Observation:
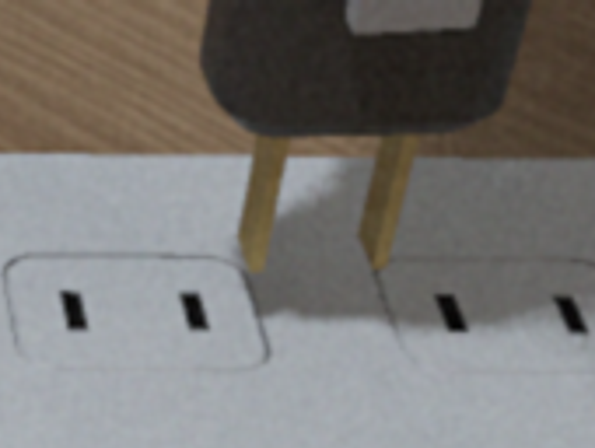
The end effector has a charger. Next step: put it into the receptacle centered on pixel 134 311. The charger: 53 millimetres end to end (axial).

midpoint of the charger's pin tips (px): [310, 255]
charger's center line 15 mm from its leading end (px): [339, 125]
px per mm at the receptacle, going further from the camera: 5.4
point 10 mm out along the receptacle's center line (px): [149, 228]
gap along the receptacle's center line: 6.6 mm
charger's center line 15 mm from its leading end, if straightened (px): [342, 125]
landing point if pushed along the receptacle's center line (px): [296, 309]

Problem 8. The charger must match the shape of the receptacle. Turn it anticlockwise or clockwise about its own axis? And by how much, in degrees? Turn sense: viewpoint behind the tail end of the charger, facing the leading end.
1.5° clockwise

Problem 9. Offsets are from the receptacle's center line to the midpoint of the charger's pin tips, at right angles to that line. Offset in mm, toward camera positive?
-5.3 mm

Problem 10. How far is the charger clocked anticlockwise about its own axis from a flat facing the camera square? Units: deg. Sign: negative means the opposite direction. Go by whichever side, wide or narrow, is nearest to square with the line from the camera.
19.3
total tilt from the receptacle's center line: 1.0°
